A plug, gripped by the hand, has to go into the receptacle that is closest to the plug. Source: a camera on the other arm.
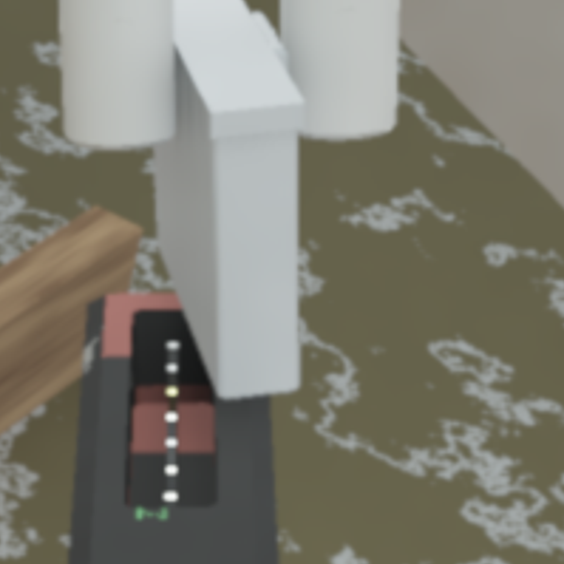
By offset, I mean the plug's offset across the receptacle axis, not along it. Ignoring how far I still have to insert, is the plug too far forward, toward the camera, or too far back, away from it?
It's too far back.
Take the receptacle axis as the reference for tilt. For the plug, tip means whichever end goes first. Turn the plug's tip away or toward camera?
away
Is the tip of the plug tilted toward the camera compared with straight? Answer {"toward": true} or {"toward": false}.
{"toward": true}
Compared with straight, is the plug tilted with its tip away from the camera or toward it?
It's tilted with its tip toward the camera.
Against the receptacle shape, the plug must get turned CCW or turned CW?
CW
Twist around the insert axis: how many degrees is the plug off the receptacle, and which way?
10°, counterclockwise
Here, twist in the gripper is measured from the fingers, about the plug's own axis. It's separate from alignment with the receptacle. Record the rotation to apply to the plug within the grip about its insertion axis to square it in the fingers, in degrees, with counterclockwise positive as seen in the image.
-5°
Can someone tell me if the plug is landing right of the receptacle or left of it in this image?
It's landing right of it.
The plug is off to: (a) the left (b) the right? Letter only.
b
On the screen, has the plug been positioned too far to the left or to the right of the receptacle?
It has been positioned too far to the right.
